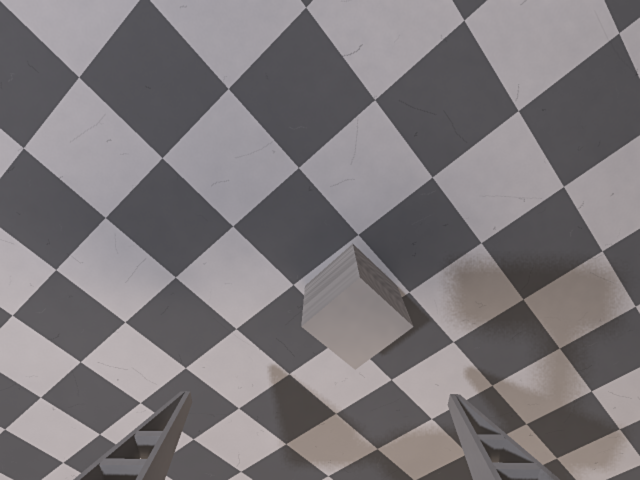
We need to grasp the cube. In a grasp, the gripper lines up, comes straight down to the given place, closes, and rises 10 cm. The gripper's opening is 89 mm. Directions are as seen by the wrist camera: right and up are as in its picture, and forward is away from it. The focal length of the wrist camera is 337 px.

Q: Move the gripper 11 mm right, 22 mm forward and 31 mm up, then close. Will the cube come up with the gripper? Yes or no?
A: Yes

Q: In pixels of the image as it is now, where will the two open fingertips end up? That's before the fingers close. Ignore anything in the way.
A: (238, 295) and (454, 298)

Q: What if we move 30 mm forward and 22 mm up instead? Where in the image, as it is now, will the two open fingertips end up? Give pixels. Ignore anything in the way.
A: (217, 314) and (422, 316)

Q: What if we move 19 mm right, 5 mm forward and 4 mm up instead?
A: (248, 378) and (495, 380)
